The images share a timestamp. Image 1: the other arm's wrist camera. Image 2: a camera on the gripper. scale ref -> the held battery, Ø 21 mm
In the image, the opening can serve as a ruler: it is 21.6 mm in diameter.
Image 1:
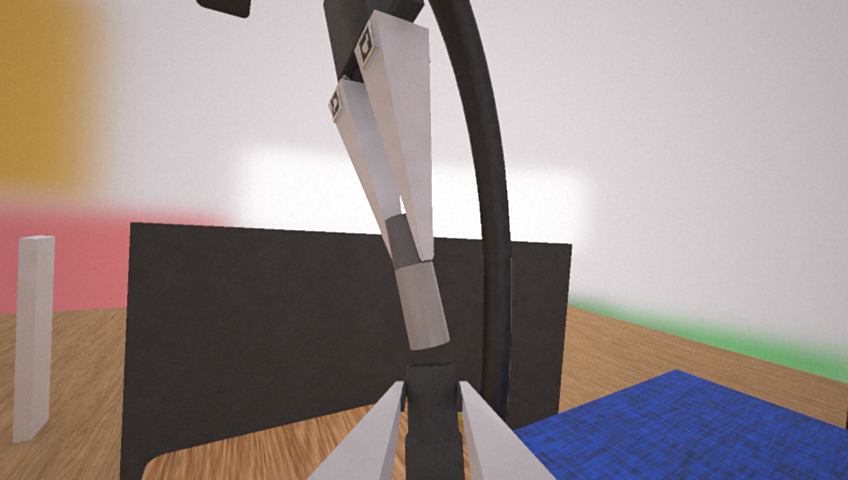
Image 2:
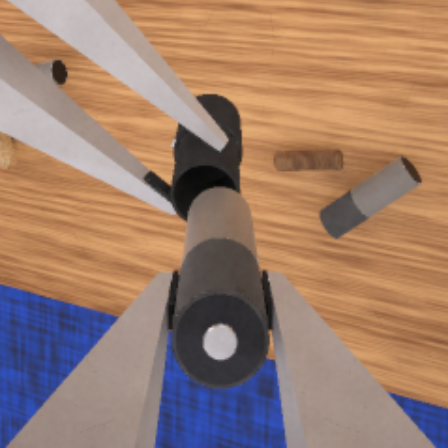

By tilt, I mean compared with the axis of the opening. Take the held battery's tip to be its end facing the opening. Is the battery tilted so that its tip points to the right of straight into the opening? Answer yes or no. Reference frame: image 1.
yes

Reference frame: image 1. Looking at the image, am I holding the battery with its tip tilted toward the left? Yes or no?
No

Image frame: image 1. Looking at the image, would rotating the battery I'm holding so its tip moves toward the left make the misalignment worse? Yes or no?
No

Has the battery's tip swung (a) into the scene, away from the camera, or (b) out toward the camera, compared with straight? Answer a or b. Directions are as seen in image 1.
a

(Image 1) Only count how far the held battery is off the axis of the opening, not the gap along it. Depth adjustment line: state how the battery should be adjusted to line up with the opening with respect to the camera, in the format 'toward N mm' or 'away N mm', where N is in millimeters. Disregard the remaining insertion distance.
toward 6.2 mm

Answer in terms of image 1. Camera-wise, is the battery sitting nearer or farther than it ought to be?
farther

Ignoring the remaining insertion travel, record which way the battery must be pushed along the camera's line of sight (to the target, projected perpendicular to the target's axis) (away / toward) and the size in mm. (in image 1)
Toward, 6.2 mm
